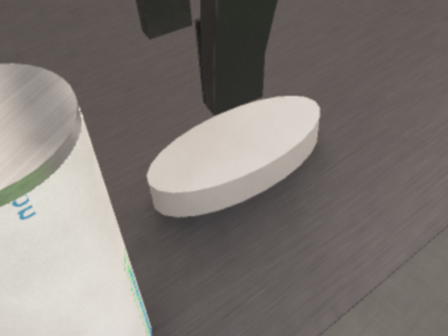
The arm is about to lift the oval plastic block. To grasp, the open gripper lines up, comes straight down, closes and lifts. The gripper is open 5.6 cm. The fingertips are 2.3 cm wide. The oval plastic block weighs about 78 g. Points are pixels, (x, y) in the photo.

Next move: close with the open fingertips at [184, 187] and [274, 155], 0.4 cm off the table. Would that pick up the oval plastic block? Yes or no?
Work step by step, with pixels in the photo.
Way in: a finger hits the oval plastic block at [286, 146].
Answer: No
